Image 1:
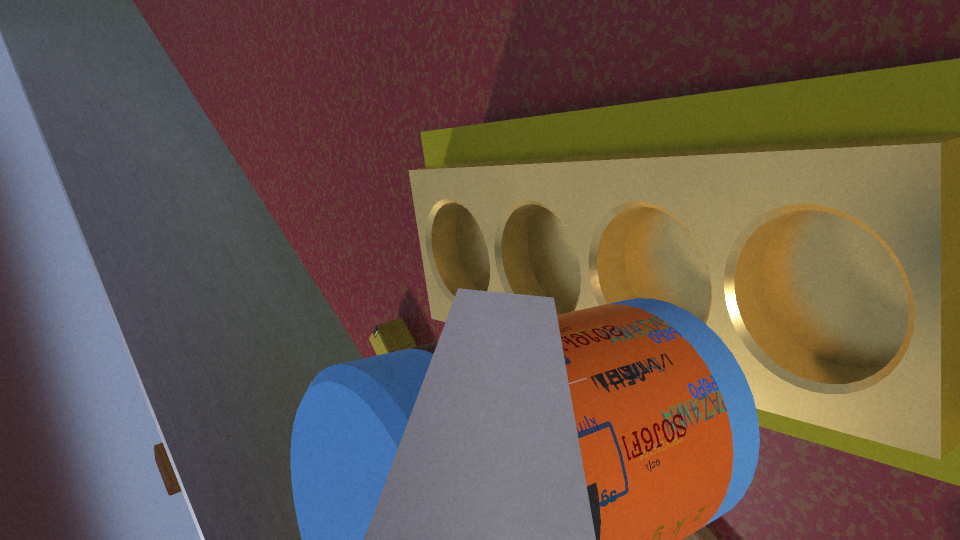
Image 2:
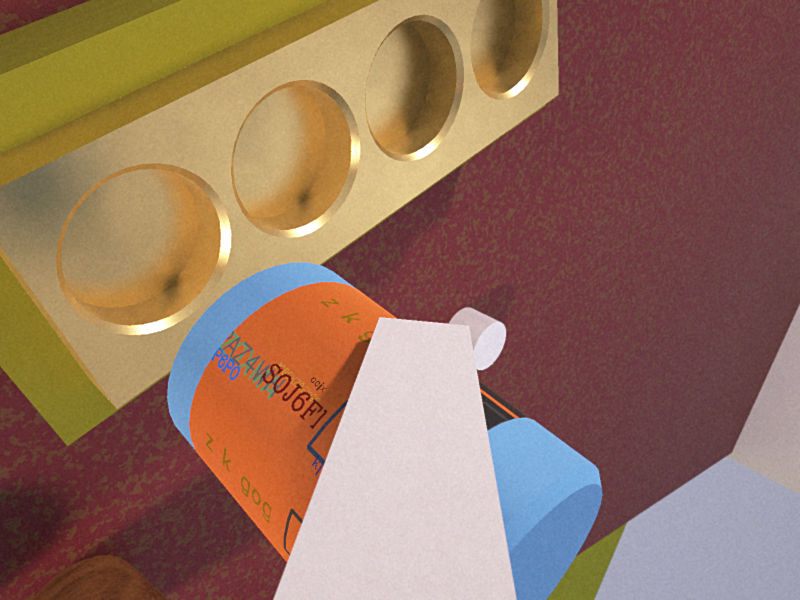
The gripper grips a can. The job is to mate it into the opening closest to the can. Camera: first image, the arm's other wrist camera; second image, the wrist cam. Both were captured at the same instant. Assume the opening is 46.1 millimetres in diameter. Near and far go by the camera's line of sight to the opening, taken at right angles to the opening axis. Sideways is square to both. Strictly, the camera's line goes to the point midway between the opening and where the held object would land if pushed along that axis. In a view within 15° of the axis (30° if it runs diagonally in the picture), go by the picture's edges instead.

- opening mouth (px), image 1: (808, 300)
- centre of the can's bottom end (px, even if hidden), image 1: (660, 407)
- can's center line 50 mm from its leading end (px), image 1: (459, 485)
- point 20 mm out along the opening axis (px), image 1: (763, 321)
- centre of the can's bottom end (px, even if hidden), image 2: (264, 353)
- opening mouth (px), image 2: (151, 252)
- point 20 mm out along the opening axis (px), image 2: (187, 277)
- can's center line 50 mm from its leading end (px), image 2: (432, 512)
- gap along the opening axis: 66 mm
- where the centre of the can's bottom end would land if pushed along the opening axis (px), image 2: (125, 251)
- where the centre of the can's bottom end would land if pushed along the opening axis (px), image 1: (832, 319)

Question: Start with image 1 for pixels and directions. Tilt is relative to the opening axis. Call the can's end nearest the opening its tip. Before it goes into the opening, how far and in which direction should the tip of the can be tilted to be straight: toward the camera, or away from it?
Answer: 6° toward the camera

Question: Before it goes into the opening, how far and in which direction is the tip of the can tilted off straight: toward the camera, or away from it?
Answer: 6° away from the camera

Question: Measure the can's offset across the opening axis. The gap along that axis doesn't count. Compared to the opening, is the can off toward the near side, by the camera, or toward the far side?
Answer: Toward the near side, 3 mm.

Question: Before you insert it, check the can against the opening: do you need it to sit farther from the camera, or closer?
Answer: Farther

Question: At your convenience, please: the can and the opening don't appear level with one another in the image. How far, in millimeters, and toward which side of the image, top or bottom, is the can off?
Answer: Toward the bottom, 7 mm

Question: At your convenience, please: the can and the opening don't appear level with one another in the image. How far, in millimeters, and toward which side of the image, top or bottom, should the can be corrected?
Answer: Toward the top, 7 mm

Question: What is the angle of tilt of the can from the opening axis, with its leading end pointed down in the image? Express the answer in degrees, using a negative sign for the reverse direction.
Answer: 4
